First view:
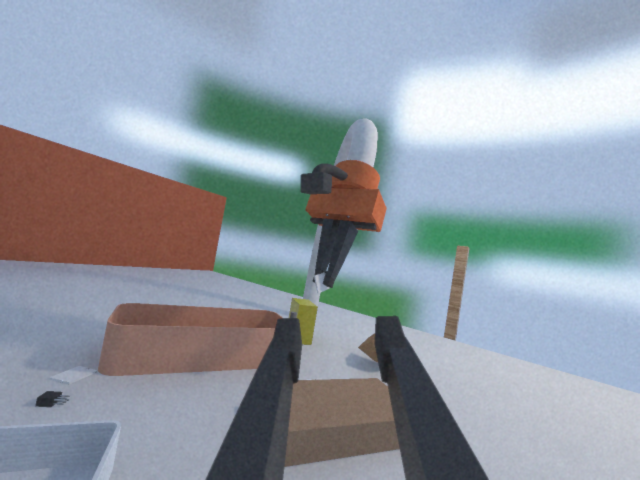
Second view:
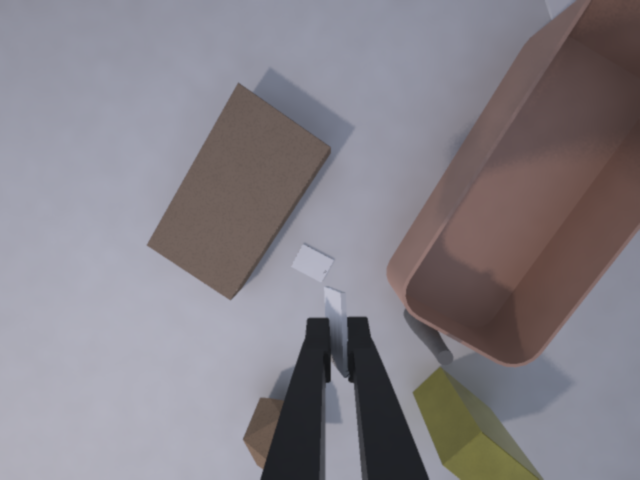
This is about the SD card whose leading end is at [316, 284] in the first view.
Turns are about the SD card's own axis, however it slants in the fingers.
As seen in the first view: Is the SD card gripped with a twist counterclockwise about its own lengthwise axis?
yes
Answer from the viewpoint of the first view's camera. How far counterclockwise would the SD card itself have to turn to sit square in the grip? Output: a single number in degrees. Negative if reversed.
-17.3
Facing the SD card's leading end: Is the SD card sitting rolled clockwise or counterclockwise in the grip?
counterclockwise
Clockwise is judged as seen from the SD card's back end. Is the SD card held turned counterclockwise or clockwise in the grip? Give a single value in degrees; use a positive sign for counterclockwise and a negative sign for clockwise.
-17.3
